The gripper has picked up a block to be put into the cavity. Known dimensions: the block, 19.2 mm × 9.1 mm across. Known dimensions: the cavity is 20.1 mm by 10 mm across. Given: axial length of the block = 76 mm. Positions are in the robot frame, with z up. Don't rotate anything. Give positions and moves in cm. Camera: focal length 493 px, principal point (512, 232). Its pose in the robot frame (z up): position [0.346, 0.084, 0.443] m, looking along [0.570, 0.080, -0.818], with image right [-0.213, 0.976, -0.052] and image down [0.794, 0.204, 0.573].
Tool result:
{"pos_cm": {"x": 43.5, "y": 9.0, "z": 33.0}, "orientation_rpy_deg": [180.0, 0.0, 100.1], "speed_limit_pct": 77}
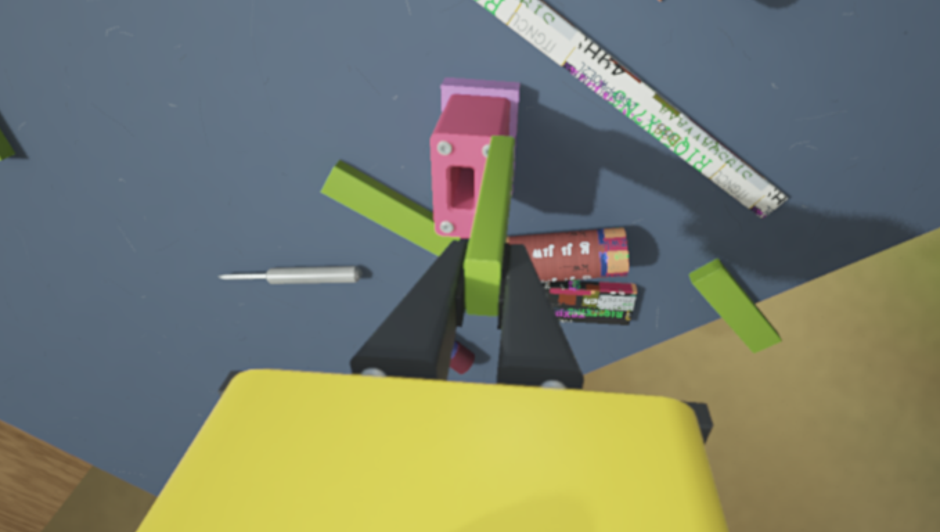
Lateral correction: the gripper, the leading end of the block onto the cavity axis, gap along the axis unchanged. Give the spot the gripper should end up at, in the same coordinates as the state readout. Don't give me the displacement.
{"x": 45.4, "y": 7.7, "z": 33.0}
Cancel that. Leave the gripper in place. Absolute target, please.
{"x": 43.5, "y": 9.0, "z": 33.0}
